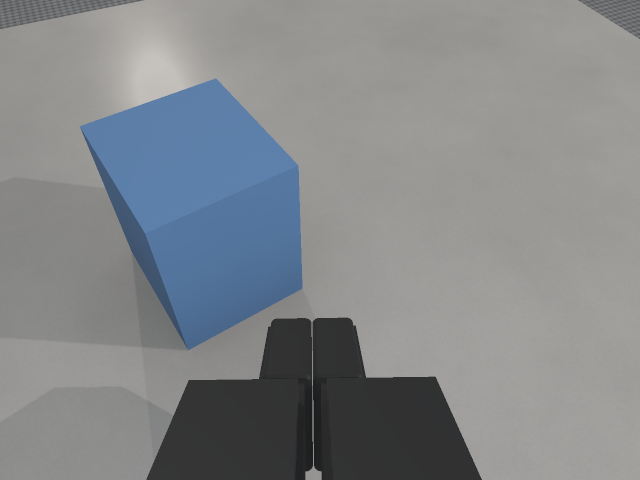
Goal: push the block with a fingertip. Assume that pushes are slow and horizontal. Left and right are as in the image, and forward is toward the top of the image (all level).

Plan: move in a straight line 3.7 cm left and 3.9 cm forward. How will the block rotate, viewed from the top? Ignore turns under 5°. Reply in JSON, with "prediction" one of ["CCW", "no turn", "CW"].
{"prediction": "CW"}
